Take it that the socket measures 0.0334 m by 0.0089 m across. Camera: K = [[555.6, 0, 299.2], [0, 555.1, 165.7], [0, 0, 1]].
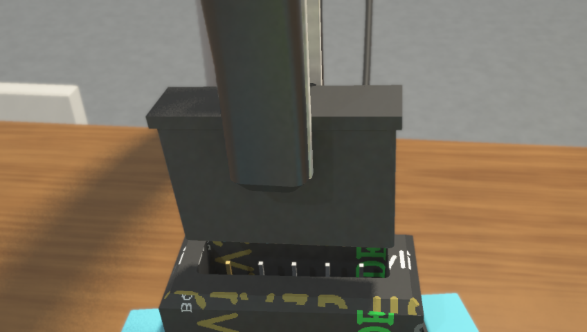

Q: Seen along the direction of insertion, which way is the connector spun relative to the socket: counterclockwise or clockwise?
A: It's spun clockwise.
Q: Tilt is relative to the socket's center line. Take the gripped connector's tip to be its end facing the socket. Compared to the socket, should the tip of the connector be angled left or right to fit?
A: Left.
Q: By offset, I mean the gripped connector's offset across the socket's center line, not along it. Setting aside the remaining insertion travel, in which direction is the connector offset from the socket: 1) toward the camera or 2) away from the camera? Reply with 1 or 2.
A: 1
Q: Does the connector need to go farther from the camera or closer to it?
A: Farther from the camera, by 4.0 mm.
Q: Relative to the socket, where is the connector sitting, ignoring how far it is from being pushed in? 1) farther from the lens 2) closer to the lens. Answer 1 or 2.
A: 2
